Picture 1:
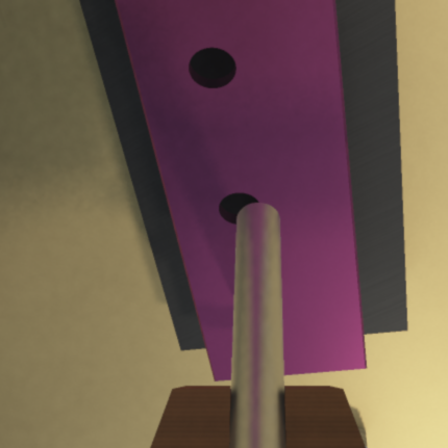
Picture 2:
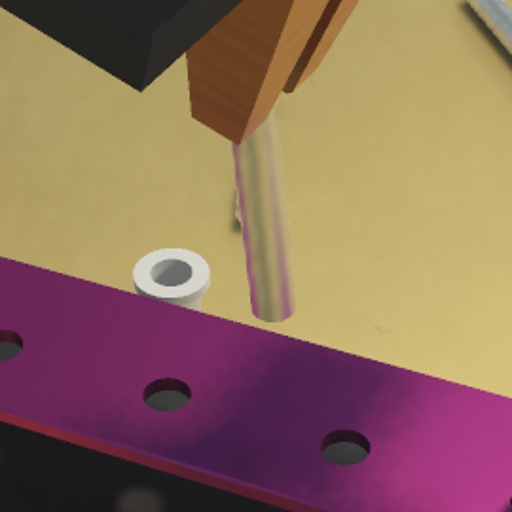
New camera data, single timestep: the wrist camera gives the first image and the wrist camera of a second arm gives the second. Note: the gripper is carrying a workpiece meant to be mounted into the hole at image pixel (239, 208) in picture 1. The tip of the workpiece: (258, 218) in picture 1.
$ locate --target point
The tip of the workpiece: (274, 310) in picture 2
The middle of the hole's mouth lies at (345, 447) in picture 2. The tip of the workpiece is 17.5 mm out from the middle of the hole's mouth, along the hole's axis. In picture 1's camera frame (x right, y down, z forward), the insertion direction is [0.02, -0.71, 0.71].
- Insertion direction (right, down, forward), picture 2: [0.01, 0.72, 0.69]
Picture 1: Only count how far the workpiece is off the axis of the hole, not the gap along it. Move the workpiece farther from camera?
Yes
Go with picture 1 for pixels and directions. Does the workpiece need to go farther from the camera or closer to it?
Farther from the camera, by 13.3 mm.
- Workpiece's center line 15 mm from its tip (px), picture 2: (264, 222)
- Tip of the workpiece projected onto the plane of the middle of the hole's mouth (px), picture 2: (274, 400)
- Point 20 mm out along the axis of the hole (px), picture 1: (238, 293)
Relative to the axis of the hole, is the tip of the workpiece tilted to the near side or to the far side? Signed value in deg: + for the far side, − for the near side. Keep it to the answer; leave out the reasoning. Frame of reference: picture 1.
5.6
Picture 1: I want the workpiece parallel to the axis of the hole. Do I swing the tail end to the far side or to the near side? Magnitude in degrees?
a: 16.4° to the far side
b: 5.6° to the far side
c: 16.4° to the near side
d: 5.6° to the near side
b
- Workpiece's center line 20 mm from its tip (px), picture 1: (258, 308)
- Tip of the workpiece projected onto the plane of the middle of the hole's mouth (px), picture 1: (258, 145)
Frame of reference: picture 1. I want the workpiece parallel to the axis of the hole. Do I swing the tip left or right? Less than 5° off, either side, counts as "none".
none
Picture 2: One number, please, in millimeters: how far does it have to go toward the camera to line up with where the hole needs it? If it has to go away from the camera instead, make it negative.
+9.0 mm
